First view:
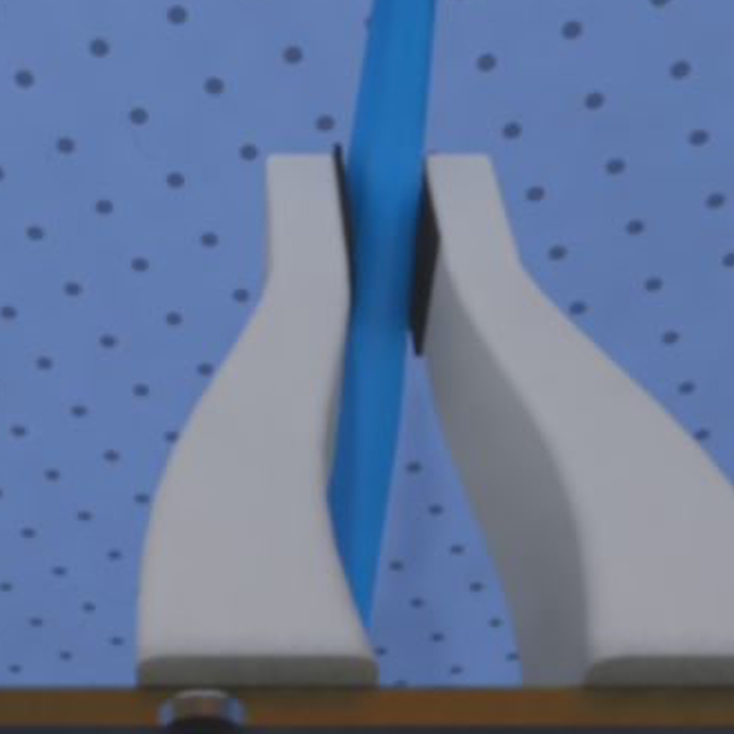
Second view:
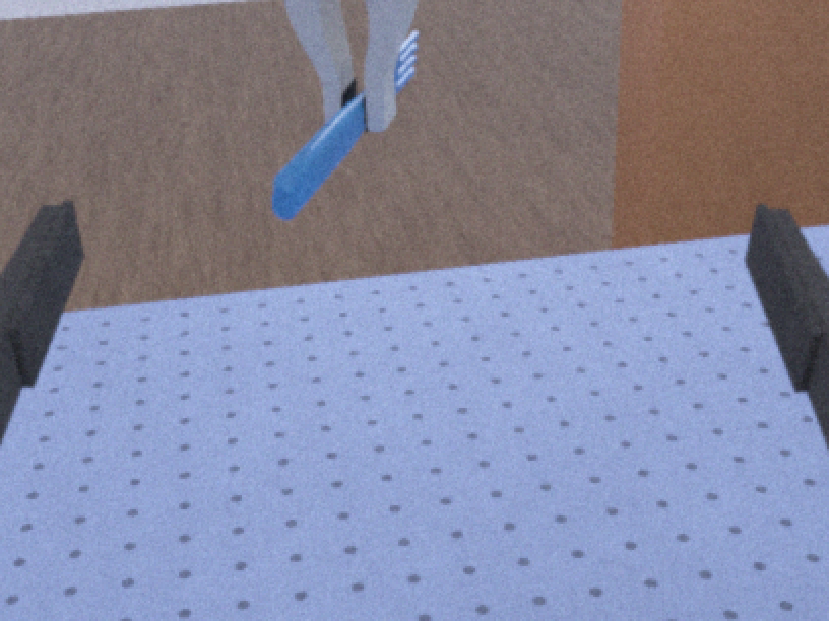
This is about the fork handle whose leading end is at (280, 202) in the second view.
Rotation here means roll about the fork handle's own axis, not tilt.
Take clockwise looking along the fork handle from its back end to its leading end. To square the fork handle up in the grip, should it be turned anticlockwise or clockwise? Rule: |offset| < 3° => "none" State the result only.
Clockwise

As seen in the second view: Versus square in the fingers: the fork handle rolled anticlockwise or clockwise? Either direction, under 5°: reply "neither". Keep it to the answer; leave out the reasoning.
Clockwise
